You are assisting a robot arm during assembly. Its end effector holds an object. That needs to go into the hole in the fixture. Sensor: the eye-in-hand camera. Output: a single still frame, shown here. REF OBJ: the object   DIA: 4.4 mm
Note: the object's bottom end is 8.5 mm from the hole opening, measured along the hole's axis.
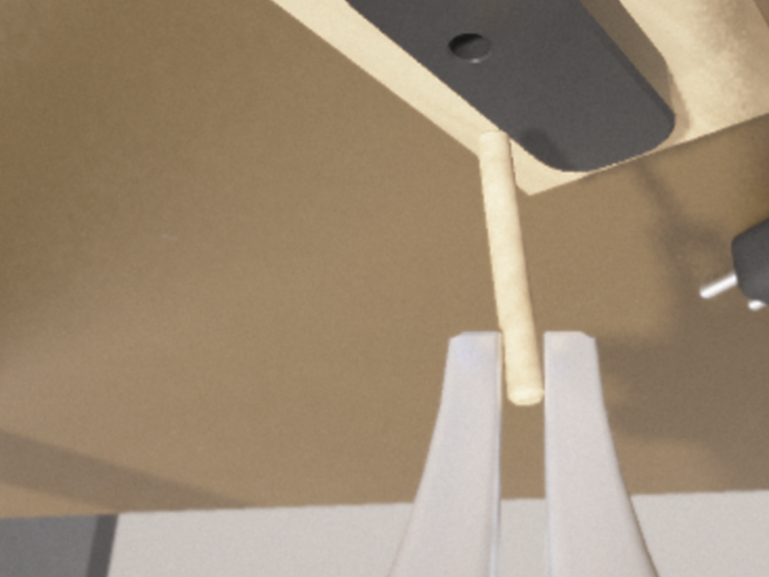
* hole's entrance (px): (470, 48)
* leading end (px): (493, 135)
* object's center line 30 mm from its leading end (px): (521, 349)
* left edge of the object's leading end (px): (482, 136)
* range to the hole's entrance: 11.2 cm
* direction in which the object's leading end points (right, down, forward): [-0.13, -0.88, 0.46]
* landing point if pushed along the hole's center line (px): (491, 84)
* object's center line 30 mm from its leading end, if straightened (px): (497, 352)
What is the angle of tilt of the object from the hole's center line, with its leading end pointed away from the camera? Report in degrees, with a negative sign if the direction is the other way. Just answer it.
0
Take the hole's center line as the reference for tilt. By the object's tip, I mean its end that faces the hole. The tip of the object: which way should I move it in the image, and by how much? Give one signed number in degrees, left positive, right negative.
-5°
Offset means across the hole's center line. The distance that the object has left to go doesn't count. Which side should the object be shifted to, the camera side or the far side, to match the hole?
The camera side, 7 mm.
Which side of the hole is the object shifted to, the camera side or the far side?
The far side, 7 mm.
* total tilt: 5 degrees
